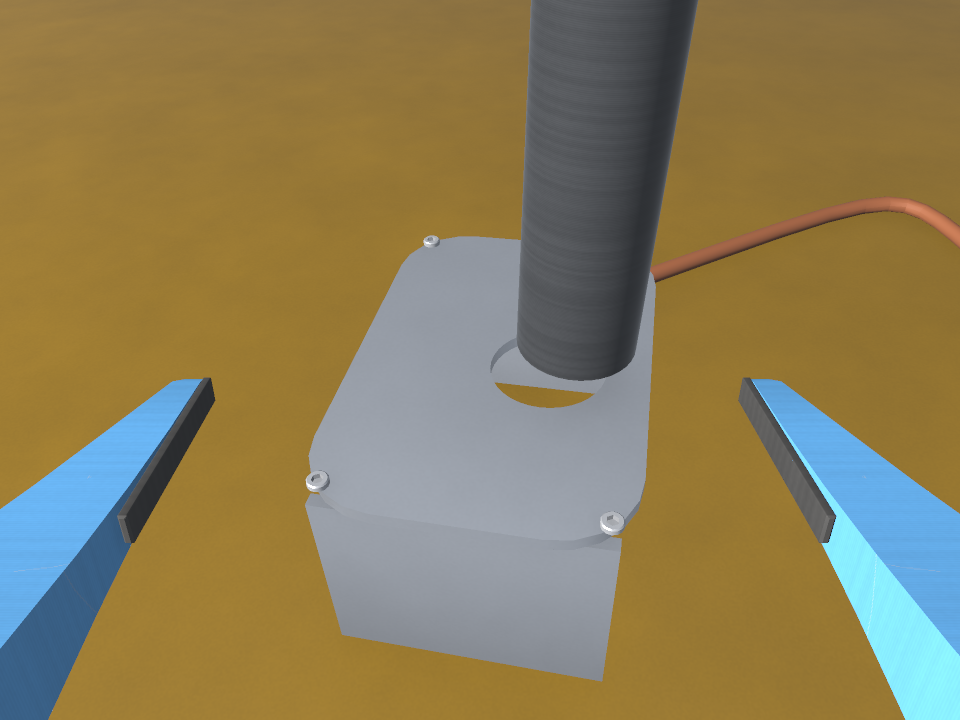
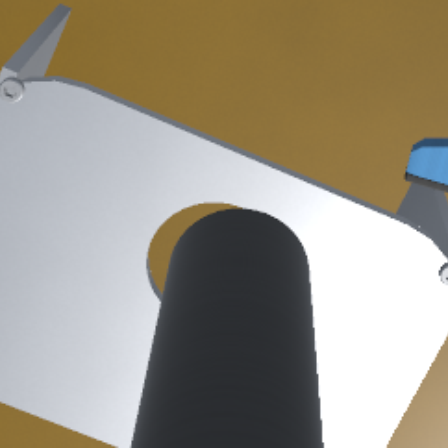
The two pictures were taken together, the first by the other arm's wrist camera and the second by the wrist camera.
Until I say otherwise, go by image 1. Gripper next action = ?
Swing the held shaft's tail end 2° left, pivoting on its tip. Move the held shaft 6 mm left and 3 mm to the far side. Then slide it straight in.
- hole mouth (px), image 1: (548, 367)
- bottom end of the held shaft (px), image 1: (576, 340)
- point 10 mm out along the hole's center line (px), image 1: (549, 333)
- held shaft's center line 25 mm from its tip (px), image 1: (587, 240)
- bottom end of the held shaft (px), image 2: (239, 274)
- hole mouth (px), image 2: (215, 265)
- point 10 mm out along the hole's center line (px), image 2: (211, 292)
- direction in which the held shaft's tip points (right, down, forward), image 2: [-0.02, -0.21, 0.98]
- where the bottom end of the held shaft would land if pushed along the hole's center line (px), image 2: (241, 245)
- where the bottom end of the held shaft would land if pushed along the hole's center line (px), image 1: (573, 379)
